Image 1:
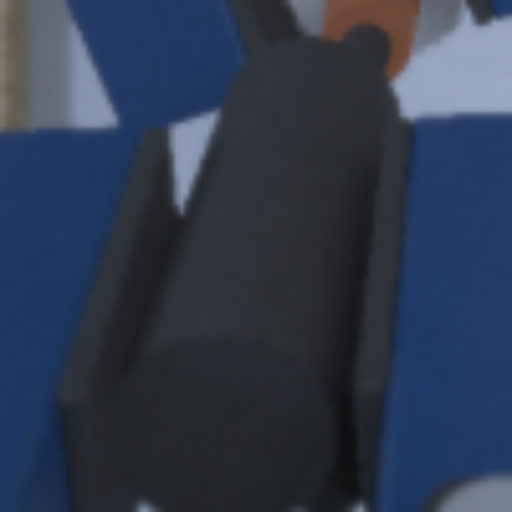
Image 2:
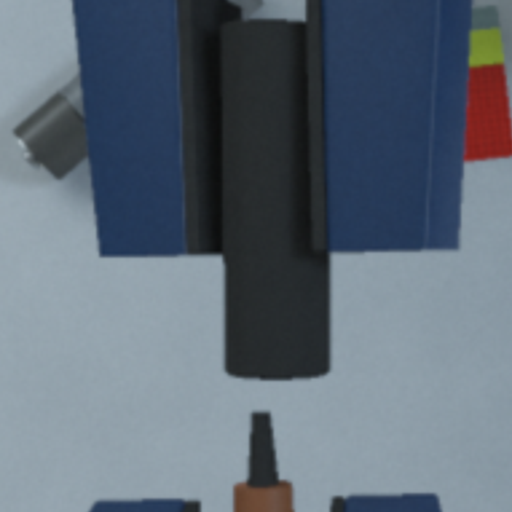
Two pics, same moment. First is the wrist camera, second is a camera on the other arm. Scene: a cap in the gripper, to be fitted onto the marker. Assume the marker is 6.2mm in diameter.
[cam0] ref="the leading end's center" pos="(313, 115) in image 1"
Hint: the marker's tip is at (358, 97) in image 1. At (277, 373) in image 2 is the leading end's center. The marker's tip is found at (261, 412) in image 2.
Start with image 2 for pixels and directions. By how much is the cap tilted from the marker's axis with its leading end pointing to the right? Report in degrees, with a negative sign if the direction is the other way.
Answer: -2
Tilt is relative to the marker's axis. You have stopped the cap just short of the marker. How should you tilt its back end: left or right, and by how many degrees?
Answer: Left, 2°
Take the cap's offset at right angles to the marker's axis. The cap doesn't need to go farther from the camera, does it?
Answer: Yes, it does.
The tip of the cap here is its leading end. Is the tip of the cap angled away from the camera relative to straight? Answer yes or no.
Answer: yes
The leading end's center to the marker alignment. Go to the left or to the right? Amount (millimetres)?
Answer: 1.7 mm left
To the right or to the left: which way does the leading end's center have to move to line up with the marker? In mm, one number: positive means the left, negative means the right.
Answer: 1.7
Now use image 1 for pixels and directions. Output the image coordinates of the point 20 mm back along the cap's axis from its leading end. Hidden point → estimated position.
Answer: (260, 299)
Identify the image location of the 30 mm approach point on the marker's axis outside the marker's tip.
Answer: (315, 394)
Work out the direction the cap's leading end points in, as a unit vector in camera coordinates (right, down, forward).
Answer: [0.00, -0.32, 0.95]
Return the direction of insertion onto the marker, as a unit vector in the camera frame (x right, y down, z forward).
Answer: [-0.04, -0.34, 0.94]
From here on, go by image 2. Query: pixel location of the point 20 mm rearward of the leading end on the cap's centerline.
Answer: (277, 156)
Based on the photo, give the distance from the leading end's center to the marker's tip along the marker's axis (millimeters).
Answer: 3.8
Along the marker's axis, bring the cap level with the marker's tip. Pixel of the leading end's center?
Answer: (279, 414)
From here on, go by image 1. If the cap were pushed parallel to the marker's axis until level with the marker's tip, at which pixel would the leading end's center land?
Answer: (318, 85)
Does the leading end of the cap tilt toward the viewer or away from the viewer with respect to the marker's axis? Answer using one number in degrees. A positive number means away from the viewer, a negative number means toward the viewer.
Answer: 1
